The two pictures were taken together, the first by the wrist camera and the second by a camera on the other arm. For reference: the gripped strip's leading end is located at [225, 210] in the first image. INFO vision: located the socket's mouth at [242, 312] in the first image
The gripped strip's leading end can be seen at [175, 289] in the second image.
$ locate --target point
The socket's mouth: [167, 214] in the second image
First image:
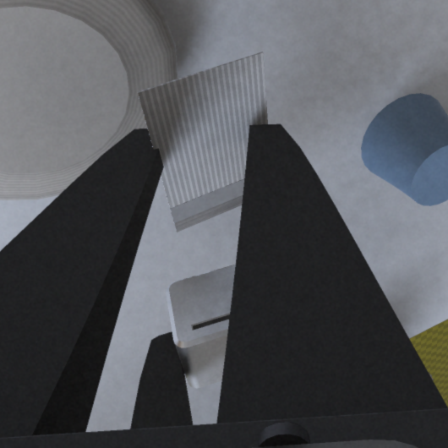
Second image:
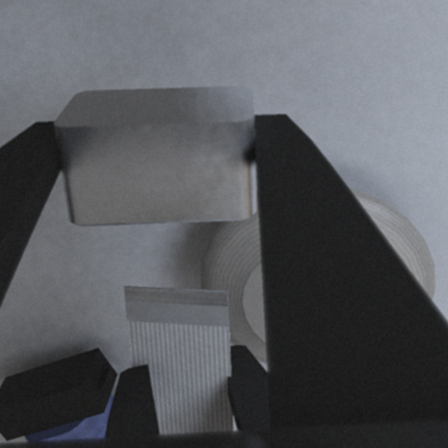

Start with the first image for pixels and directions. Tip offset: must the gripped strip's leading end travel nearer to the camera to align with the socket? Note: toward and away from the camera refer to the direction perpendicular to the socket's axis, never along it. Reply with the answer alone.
Yes

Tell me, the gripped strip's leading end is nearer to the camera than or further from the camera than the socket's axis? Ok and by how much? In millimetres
Further, 12.1 mm

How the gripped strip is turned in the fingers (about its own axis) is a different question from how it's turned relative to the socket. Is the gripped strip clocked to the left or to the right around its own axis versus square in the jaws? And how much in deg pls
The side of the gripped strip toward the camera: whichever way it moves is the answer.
Right, 26°

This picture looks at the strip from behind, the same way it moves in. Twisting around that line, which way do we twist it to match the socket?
Clockwise.

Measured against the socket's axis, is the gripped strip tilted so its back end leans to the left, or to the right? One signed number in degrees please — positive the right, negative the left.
1

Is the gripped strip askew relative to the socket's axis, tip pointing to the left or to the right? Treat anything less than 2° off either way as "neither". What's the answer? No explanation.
neither

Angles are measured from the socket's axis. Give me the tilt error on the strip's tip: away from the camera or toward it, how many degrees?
Away from the camera, 6°

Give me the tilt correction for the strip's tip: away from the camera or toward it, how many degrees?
Toward the camera, 6°
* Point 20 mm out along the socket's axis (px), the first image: [234, 268]
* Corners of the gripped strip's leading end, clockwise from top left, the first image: [177, 229], [269, 191], [271, 192], [178, 231]
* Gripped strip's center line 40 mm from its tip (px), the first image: [207, 99]
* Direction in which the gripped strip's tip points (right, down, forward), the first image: [-0.02, 0.70, 0.72]
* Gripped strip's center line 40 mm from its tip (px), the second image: [184, 420]
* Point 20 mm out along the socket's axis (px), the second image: [174, 289]
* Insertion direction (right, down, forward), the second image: [-0.01, -0.93, -0.36]
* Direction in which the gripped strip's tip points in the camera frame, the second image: [-0.02, -0.97, -0.26]
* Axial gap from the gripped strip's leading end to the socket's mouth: 28.9 mm
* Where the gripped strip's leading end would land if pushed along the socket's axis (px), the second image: [166, 188]
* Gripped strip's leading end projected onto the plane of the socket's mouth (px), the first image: [237, 277]
